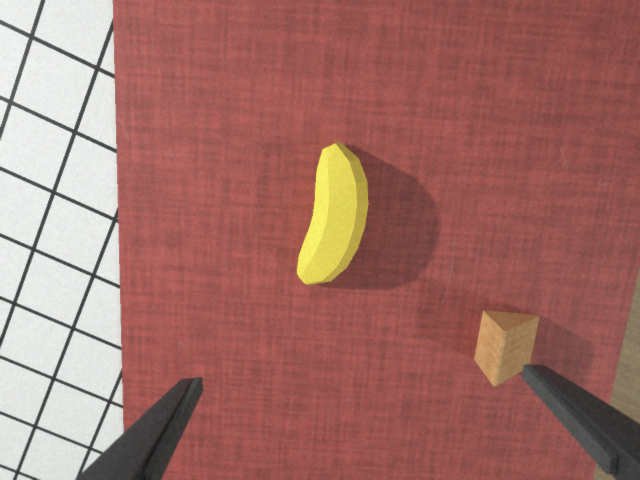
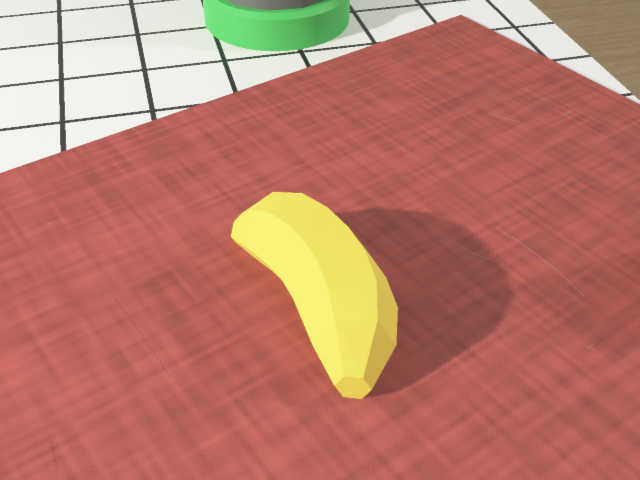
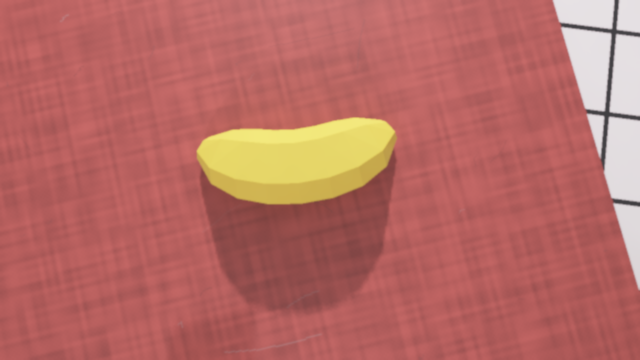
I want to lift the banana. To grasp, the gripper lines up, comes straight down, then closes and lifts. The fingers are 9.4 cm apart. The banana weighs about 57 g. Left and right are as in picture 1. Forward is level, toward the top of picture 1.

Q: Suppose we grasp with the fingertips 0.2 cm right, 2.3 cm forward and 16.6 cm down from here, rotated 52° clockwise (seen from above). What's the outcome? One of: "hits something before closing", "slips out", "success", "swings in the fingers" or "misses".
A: slips out
